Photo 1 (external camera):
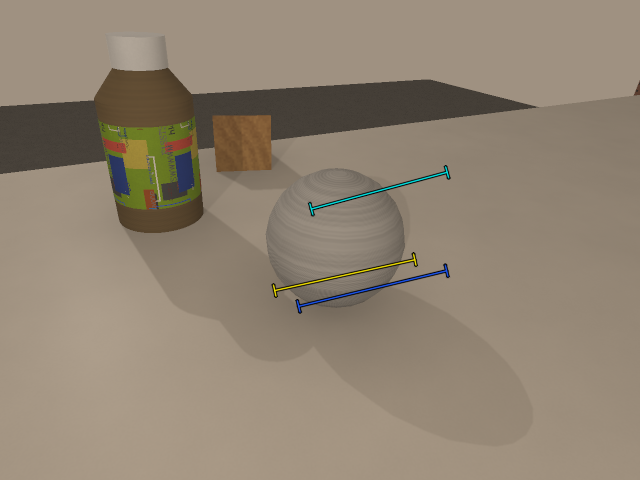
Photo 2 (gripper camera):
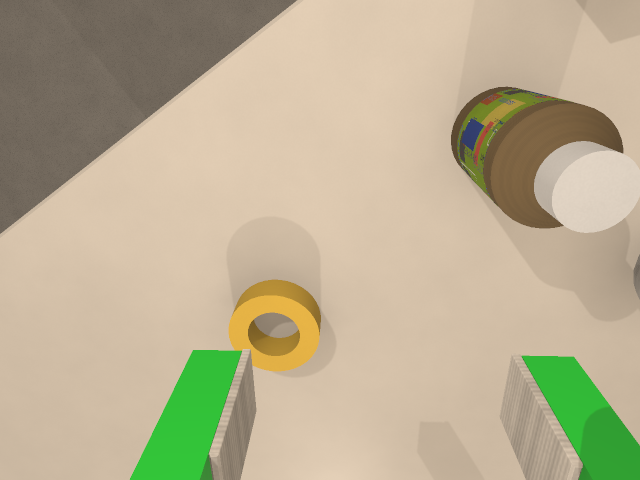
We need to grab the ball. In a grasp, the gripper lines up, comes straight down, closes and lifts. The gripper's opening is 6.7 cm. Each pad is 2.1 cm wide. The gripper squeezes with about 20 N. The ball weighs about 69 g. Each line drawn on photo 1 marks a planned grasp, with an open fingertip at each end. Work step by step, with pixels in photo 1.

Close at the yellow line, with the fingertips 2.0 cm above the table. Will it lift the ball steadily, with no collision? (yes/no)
Open fingertips: (274, 290) and (414, 259)
Way in: clear.
The fingers overlap it by 4.0 cm from their tips.
Width at the pads: 5.9 cm
Once gripped, the pads press on it about 10° from head-on.
Weight: about 69 g
Center of mass: (335, 238), 1.5 cm horizontally from the middle of where it's gripped
The pads can hold that.
Answer: yes
